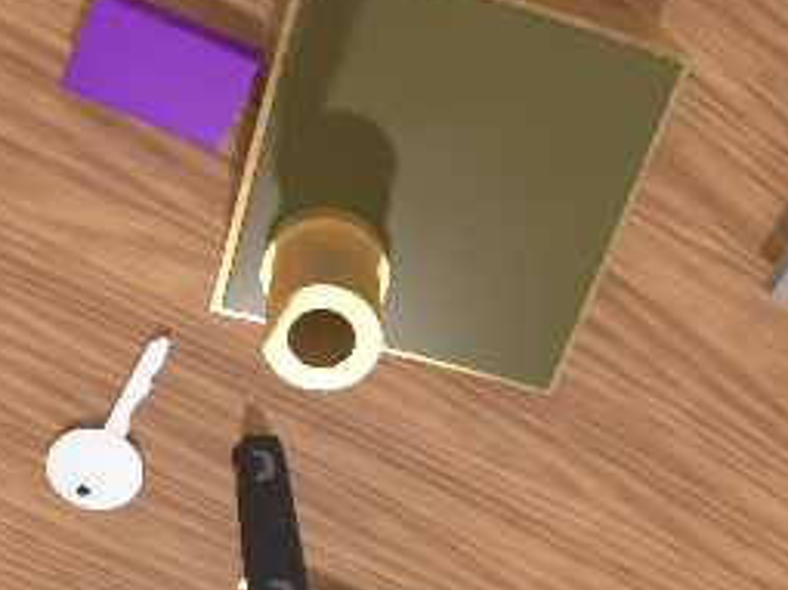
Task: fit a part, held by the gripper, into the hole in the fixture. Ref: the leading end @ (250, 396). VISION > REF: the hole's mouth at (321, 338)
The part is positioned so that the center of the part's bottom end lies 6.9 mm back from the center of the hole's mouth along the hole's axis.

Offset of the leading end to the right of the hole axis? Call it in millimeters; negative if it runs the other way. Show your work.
Leading end at (250, 396), hole at (321, 338)
Gap along the axis ≈ 6.9 mm
Pushed straight in, it lands at (252, 379)
Its miss has a component of 64.1 px to the left
Scale that way ≈ 5.08 px/mm
Offset = 64.1 / 5.08 = 12.6 mm
=> -12.6

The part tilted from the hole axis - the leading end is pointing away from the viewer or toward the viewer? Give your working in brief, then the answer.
If it were straight, the part would be seen about 31° from end-on
It's seen about 27° from end-on
Its back end leans 31 - 27 = 4° toward the viewer, so its leading end points away from the viewer
=> away

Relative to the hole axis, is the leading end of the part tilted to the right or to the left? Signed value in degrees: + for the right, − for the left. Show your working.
Leading end at (250, 396)
50 mm back along its center line: (270, 537)
If it were straight, that would be at (228, 551)
The difference has a component of 40.4 px to the right
At about 6.17 px/mm, that's 40.4 / 6.17 = 6.5 mm
Its back end leans asin(6.5 / 50) = 7° that way, so its leading end points to the left
=> -7

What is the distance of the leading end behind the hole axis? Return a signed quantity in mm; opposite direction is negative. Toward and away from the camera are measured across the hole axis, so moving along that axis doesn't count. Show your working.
Leading end at (250, 396), hole at (321, 338)
Gap along the axis ≈ 6.9 mm
Pushed straight in, it lands at (252, 379)
Its miss has a component of 46.7 px away from the viewer
Scale that way ≈ 4.4 px/mm
Offset = 46.7 / 4.4 = 10.6 mm
=> 10.6
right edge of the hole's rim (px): (356, 342)
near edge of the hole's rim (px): (325, 308)
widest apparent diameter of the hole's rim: 70 px
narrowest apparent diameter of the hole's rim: 61 px
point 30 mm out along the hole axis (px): (317, 417)
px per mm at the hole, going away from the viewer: 4.5
